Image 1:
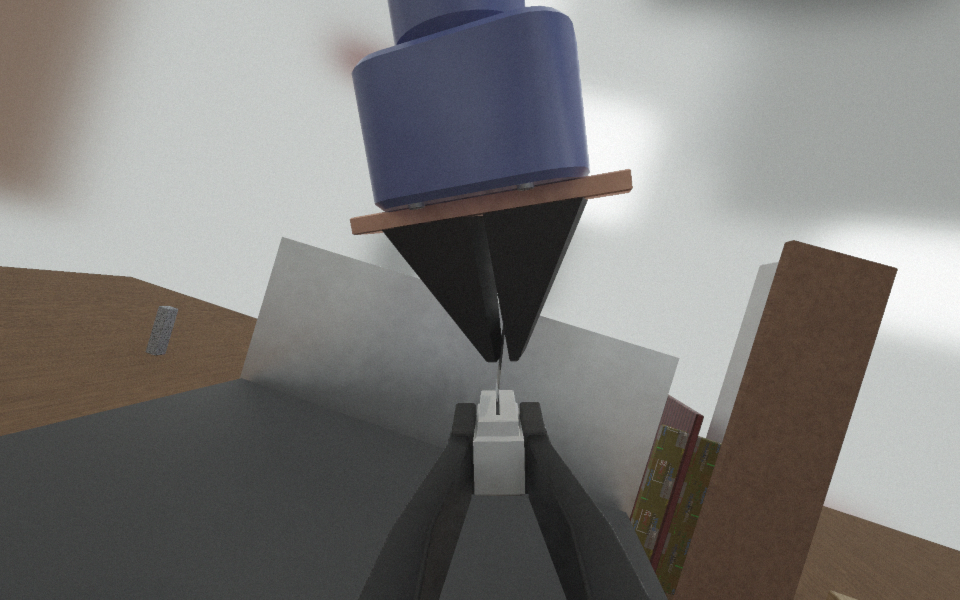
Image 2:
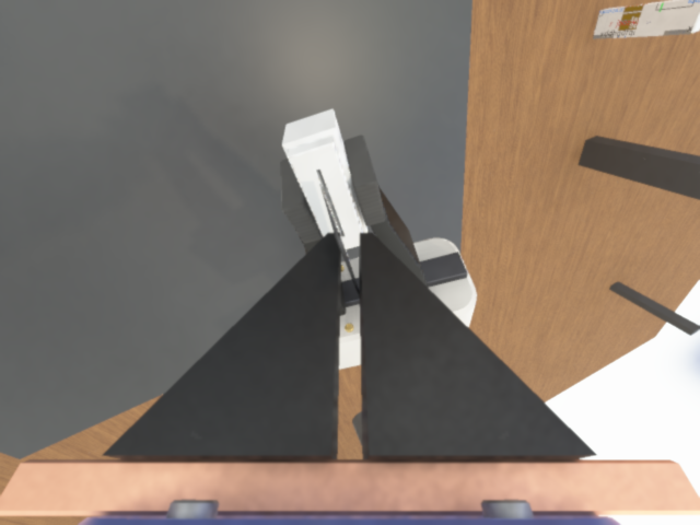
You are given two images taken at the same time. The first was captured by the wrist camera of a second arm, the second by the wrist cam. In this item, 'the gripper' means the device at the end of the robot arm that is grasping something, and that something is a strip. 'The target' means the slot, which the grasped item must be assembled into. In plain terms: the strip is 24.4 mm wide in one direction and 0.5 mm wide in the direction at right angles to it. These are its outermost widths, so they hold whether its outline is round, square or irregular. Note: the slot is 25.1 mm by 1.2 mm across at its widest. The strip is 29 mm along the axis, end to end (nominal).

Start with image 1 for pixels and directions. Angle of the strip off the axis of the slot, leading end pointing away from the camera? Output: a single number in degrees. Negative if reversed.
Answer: -6

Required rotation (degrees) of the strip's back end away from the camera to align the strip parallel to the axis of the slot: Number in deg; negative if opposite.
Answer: -6

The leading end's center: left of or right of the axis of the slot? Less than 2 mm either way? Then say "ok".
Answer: ok

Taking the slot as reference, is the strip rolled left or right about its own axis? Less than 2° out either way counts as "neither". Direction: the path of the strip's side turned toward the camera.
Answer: neither

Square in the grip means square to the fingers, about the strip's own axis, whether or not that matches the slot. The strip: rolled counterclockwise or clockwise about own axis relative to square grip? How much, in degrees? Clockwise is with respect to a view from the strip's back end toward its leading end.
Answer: Counterclockwise, 17°

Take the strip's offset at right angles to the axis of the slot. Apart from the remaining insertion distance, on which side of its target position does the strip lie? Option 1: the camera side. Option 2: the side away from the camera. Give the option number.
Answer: 1

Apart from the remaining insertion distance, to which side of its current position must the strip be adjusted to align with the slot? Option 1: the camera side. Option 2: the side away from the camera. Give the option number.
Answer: 2

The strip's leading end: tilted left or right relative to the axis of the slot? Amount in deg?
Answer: Left, 8°

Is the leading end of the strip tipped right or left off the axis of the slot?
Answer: Left
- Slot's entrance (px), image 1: [497, 403]
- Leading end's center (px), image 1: [496, 394]
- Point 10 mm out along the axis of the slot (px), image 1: [496, 375]
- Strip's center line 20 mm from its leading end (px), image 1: [502, 337]
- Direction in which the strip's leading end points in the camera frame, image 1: [-0.11, 0.99, -0.04]
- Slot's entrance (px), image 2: [331, 206]
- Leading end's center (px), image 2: [334, 220]
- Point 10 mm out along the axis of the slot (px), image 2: [333, 226]
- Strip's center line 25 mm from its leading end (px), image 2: [349, 268]
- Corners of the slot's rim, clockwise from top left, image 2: [315, 170], [319, 169], [345, 236], [341, 237]
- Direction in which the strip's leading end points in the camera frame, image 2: [-0.19, -0.57, 0.80]
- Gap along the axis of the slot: 3.8 mm
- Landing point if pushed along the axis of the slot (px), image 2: [333, 213]
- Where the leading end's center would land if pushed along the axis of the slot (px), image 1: [496, 405]
